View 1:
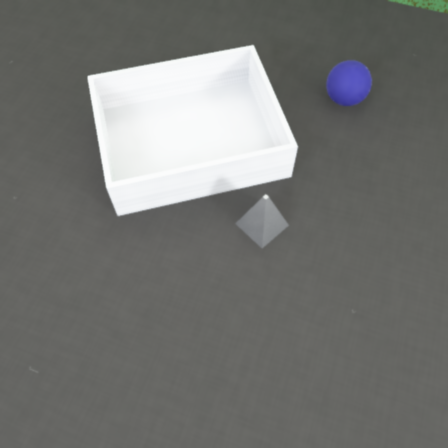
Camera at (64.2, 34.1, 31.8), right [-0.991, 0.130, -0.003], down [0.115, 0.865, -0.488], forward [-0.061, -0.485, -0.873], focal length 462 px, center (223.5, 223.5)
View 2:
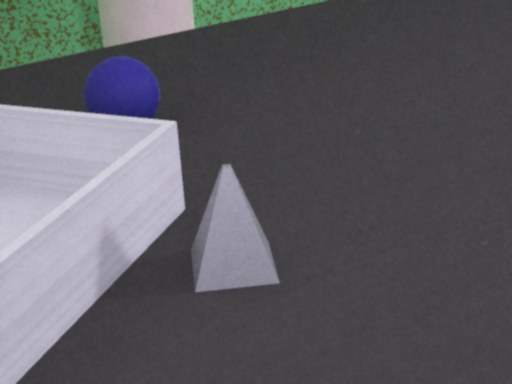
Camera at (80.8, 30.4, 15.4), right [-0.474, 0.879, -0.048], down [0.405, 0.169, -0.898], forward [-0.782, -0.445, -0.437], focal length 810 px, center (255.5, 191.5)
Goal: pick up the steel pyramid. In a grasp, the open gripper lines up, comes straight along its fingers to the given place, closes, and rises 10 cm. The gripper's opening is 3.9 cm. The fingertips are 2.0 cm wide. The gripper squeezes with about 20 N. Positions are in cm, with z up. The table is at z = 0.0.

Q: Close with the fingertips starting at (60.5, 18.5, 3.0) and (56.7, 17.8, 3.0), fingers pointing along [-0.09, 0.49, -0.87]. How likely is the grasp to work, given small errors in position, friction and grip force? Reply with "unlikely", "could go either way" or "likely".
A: unlikely
